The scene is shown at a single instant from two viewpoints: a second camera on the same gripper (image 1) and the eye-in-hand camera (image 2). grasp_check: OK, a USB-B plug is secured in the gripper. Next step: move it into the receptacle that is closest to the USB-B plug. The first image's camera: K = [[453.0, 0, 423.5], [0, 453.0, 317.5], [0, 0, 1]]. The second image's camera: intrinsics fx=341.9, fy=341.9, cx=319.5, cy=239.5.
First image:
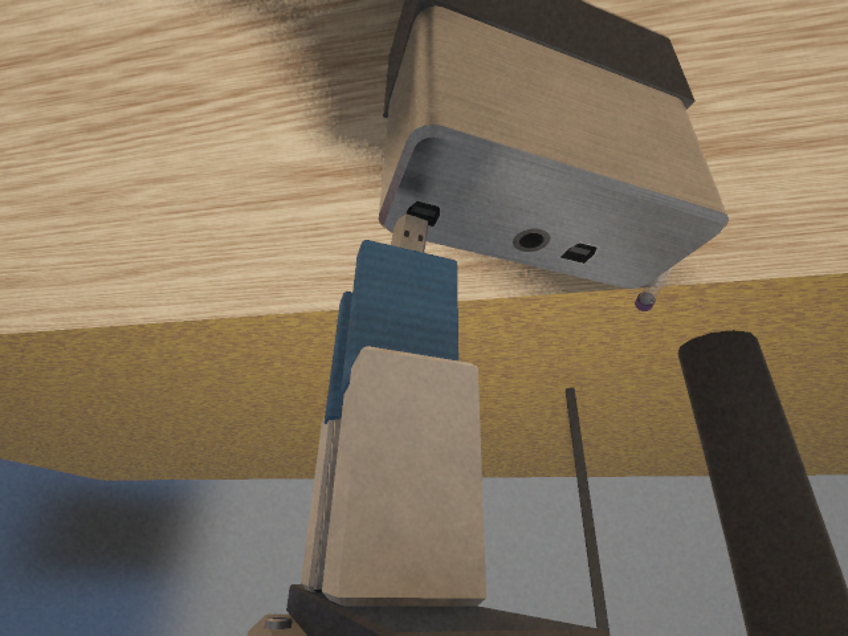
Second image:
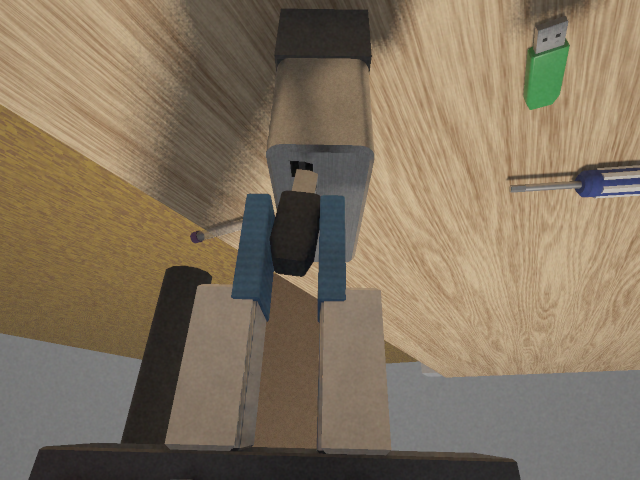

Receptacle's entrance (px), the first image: (423, 213)
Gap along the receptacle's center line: 6.8 mm
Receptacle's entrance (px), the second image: (301, 169)
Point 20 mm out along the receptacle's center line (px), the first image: (421, 276)
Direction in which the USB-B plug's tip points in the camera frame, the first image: [0.14, -0.90, 0.41]

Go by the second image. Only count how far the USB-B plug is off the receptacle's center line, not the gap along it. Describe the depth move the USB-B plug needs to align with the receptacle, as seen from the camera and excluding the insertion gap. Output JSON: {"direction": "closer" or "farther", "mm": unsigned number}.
{"direction": "farther", "mm": 3.7}

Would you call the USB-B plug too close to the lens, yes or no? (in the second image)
Yes

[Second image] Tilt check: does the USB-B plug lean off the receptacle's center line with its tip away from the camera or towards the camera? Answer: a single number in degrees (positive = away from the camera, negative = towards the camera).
4.8

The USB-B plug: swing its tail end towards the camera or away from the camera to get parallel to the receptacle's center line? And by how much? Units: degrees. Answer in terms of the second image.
Away, 4.8°
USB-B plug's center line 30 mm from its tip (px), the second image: (292, 250)
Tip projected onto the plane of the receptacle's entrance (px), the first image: (413, 204)
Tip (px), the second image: (307, 178)
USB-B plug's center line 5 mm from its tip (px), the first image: (409, 241)
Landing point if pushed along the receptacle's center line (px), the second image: (308, 163)
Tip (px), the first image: (412, 224)

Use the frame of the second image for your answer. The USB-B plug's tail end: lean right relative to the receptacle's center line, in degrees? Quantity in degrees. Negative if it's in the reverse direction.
-6.6

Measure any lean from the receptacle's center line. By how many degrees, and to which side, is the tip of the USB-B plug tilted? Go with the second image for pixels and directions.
6.6° to the right
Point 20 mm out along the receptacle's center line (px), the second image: (299, 215)

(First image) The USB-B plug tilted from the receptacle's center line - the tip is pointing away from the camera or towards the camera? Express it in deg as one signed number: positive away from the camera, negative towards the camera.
-4.5

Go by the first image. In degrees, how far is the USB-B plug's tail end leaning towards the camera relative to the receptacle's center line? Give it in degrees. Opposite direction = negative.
-4.5

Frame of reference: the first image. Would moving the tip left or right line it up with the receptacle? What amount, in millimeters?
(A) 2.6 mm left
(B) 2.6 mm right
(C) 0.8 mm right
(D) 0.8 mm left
B
